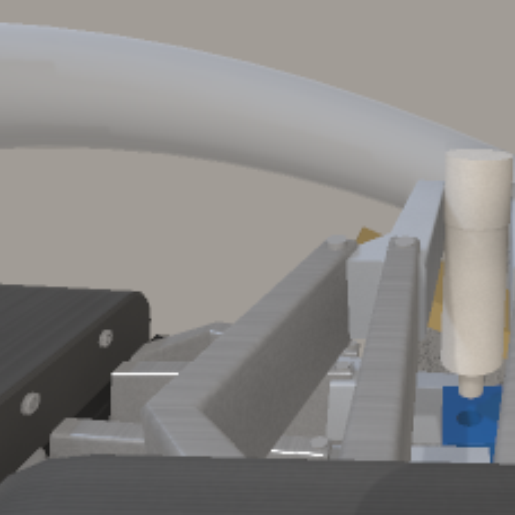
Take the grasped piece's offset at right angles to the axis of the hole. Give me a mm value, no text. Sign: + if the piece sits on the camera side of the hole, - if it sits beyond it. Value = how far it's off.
-4
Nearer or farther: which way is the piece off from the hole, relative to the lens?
Farther
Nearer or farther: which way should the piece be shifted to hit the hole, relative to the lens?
Nearer
